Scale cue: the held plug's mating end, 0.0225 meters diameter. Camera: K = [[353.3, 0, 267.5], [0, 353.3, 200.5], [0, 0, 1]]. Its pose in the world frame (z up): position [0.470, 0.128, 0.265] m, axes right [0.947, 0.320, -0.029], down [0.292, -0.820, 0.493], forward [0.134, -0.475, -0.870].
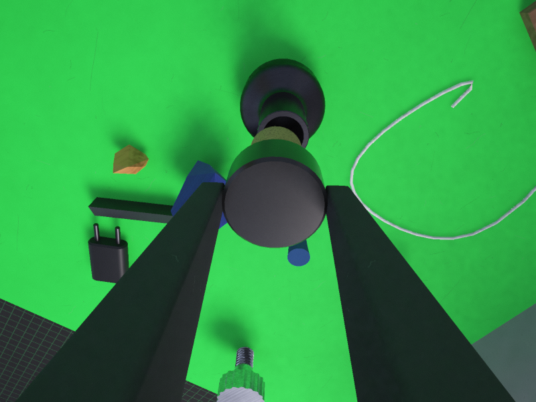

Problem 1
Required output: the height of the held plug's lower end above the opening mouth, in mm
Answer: 52 mm

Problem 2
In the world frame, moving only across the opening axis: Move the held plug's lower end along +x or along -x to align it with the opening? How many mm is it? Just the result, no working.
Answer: +x, 7 mm

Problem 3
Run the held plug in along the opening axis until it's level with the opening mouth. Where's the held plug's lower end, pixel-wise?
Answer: (276, 115)

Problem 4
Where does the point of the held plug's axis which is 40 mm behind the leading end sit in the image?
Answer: (274, 200)

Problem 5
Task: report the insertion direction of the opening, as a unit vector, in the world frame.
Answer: [0.00, 0.00, -1.00]

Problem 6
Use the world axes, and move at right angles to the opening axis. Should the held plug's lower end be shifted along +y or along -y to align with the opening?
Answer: -y

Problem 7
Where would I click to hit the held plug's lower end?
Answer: (275, 151)

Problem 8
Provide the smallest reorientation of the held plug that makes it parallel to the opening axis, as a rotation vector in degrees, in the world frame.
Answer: [0, 0, 0]

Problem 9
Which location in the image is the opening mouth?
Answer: (283, 136)

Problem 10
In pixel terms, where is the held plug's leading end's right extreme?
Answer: (301, 151)

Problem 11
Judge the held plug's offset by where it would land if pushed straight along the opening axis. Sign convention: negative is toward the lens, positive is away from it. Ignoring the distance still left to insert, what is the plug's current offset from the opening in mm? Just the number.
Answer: -12

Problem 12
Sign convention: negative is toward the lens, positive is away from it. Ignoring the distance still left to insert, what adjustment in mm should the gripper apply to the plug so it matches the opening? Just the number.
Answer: 12

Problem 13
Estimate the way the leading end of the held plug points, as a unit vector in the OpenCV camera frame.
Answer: [0.03, -0.49, 0.87]
